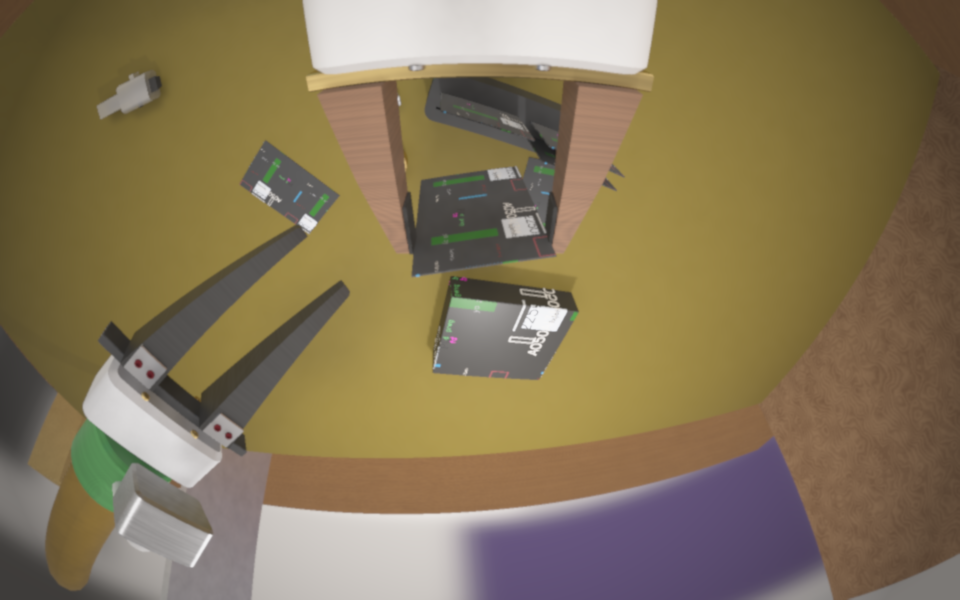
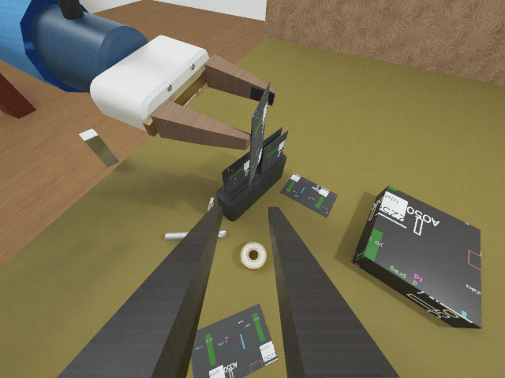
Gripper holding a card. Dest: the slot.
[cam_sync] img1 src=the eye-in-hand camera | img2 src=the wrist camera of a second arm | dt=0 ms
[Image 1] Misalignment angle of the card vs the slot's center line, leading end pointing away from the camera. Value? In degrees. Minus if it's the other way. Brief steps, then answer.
Leading end at [468, 173]
50 mm back along its center line: [476, 216]
If it were straight, that would be at [475, 216]
The difference has a component of 0.1 px nearer to the camera
At about 1.94 px/mm, that's 0.1 / 1.94 = 0.1 mm
Its rear end leans asin(0.1 / 50) = 0° that way
Answer: 0

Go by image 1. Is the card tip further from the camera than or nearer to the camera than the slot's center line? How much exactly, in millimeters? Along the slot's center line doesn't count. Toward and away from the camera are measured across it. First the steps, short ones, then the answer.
Image 1: leading end at [468, 173], slot at [475, 119]
Image 2: leading end at [255, 171], slot at [244, 188]
Let g be the gap along the axis, d the offset away from image 1's camera, and s the offset to the right in image 1
s ≈ -11.0 mm
In image 1 it looks 28.2 mm out along the axis: 0.26 g + 0.96 d + 0.08 s = 28.2
In image 2 it looks 20.3 mm out along the axis: 0.57 g - 0.17 d + 0.8 s = 20.3
Solving: g = 55.6 mm, d = 15.2 mm
Answer: 15.2 mm further

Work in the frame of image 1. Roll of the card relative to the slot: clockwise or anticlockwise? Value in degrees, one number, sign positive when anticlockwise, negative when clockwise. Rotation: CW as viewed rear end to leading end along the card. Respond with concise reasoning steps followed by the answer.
Across its leading end, its midline runs from [423, 180] to [514, 167]
Matched to the slot, that would run from [424, 161] to [511, 185]
So it's rolled about 26° anticlockwise
Answer: 26

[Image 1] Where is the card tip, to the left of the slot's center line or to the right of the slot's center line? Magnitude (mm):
11.0 mm left

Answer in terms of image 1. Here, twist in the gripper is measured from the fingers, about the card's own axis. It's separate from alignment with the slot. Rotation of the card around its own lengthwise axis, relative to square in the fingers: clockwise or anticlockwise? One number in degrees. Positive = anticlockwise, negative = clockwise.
6
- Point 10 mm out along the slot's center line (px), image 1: [476, 122]
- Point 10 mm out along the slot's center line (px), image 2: [244, 184]
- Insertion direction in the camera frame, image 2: [-0.05, 0.57, 0.82]
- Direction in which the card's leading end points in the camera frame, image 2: [-0.05, 0.58, 0.82]
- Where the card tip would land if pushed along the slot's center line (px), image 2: [252, 197]
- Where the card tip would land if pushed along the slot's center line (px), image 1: [463, 142]

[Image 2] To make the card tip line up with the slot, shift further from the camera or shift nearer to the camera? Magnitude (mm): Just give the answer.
13.3 mm further

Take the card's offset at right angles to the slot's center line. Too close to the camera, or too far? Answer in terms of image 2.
Too close.
